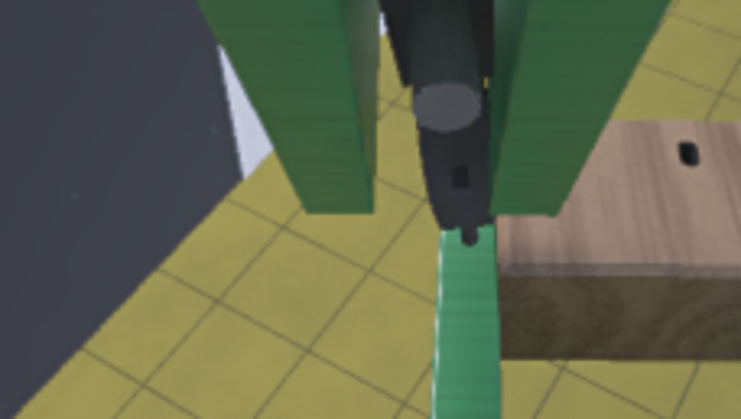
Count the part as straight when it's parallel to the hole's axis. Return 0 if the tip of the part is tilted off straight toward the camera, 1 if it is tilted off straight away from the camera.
1

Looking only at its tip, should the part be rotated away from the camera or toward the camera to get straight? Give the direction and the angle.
Toward the camera, 3°

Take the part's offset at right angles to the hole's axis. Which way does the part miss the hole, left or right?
left

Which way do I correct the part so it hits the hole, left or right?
right

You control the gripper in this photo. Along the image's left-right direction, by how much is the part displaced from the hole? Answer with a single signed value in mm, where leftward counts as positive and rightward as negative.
+20.7 mm

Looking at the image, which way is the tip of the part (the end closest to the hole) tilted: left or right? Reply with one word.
right

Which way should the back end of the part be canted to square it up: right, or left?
It should be canted right.

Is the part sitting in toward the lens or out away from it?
in

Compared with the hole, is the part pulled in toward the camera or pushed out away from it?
Pulled in

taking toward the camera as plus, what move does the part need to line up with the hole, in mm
-18.0 mm
